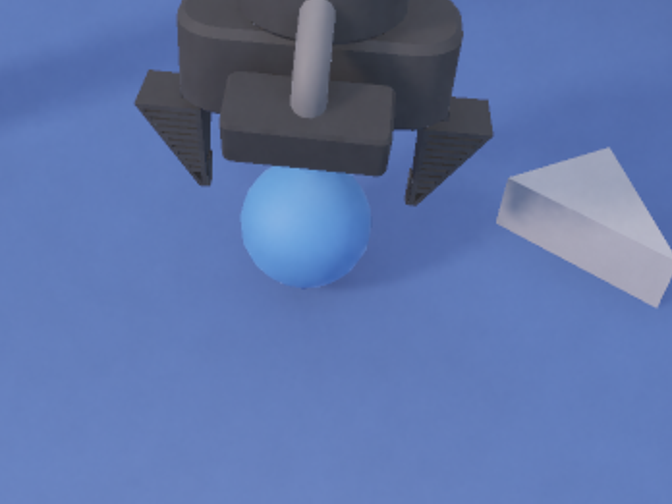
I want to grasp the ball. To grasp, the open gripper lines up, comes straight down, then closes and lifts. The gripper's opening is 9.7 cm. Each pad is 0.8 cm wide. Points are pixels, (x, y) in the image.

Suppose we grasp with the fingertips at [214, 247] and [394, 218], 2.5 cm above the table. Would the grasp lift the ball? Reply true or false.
true
